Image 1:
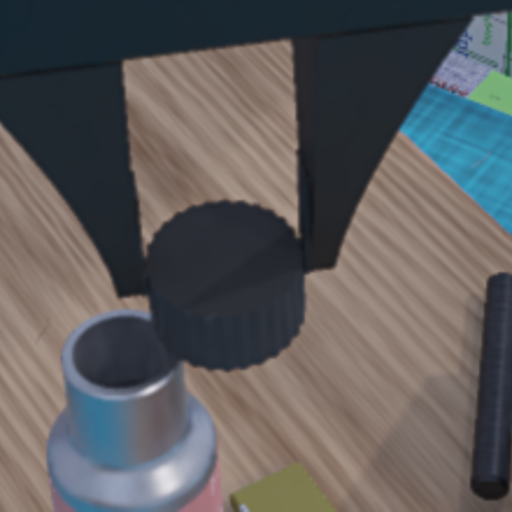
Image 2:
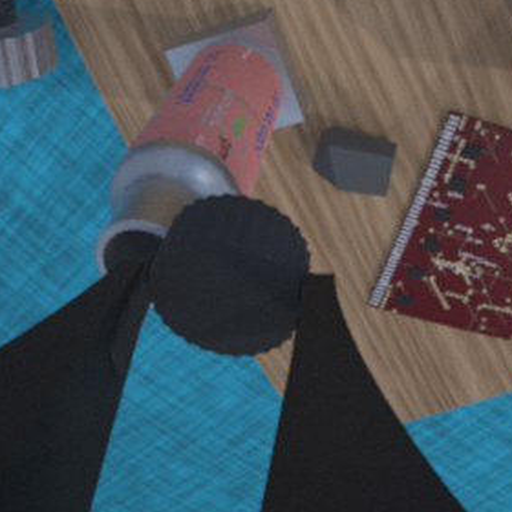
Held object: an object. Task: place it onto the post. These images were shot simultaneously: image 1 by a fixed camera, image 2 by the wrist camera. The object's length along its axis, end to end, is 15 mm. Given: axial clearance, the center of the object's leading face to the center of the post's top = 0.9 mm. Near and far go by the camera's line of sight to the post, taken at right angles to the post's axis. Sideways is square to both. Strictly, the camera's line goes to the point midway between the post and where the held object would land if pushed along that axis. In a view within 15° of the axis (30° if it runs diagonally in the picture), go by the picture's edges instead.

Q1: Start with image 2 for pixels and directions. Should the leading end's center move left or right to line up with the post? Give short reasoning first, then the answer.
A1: Leading end at (238, 254), post at (144, 266)
Gap along the axis ≈ 0.9 mm
Pushed straight on, it lands at (239, 251)
Its miss has a component of 82.5 px right
Scale that way ≈ 4.96 px/mm
Offset = 82.5 / 4.96 = 16.6 mm
So: Left
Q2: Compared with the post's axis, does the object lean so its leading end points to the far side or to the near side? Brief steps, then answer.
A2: If it were straight, the object would be seen about 36° from end-on
It's seen about 39° from end-on
Its rear end leans 39 - 36 = 3° to the far side, so its leading end points to the near side
So: Near side
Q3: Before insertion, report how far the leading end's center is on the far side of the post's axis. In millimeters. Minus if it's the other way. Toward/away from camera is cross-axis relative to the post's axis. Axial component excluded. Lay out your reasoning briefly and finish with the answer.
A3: Image 2: leading end at (238, 254), post at (144, 266)
Image 1: leading end at (228, 310), post at (121, 351)
Let g be the gap along the axis, d the offset away from image 2's camera, and s the offset to the right in image 2
s ≈ 16.6 mm
In image 2 it looks -10.6 mm out along the axis: 0.64 g + 0.77 d - 0.06 s = -10.6
In image 1 it looks 5.0 mm out along the axis: 0.69 g - 0.67 d - 0.27 s = 5.0
Solving: g = 0.9 mm, d = -13.2 mm
So: -13.2
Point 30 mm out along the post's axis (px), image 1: (108, 231)
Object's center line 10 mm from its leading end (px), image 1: (225, 274)
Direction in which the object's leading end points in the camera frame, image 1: [0.04, 0.78, 0.63]
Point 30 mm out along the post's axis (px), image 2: (99, 360)
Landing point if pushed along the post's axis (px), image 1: (228, 314)
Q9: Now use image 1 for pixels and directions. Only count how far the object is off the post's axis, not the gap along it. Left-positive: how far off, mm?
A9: -20.2 mm
